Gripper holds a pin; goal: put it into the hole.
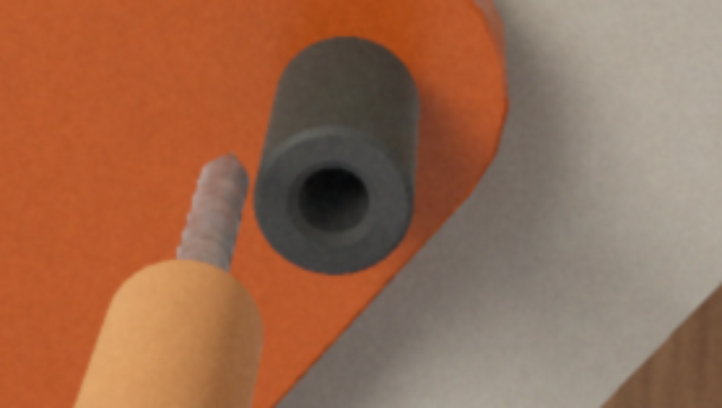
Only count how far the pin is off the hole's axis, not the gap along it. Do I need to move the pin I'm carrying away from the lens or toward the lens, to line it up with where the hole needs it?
I need to move it away from the lens.

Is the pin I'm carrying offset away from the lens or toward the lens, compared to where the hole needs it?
It's offset toward the lens.

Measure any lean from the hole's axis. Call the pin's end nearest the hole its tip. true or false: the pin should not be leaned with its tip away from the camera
true

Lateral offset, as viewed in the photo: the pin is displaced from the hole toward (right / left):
Left

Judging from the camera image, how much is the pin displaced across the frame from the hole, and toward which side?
6.0 mm toward the left
